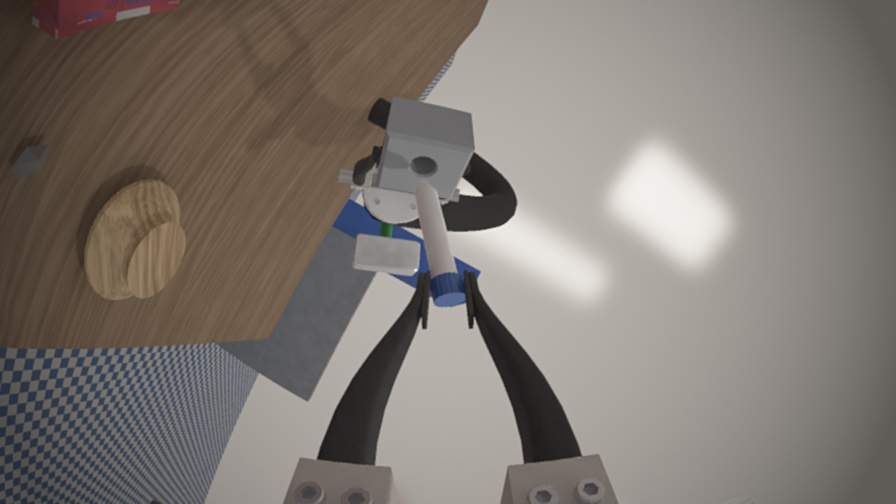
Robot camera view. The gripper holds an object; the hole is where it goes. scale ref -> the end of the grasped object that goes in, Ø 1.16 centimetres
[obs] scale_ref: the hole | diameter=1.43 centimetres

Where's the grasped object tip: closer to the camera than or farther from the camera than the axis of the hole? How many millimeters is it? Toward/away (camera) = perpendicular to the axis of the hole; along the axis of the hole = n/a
Farther, 2.5 mm

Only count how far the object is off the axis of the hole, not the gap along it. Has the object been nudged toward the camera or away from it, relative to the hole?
Away from it

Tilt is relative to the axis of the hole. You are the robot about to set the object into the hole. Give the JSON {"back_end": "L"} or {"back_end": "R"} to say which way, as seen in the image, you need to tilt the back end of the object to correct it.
{"back_end": "L"}

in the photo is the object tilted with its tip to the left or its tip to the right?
left
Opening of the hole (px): [422, 167]
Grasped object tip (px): [422, 180]
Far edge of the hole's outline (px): [422, 176]
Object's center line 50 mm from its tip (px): [440, 259]
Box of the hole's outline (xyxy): [409, 157, 435, 176]
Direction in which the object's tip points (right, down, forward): [-0.20, -0.83, 0.52]
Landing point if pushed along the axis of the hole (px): [423, 170]
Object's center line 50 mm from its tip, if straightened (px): [419, 261]
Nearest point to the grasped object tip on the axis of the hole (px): [422, 177]
